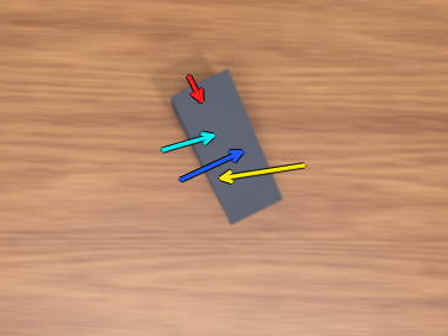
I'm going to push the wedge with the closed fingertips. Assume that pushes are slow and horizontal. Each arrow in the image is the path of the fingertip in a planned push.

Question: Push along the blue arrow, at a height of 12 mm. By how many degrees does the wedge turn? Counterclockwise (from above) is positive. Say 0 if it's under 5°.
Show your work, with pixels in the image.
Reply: The push goes from (181, 179) to (241, 152).
In the image, it goes mostly right.
The center of mass is at (219, 133).
The push's line passes below the center of mass.
Pushing right, below the center of mass, turns it counterclockwise.
Answer: 42
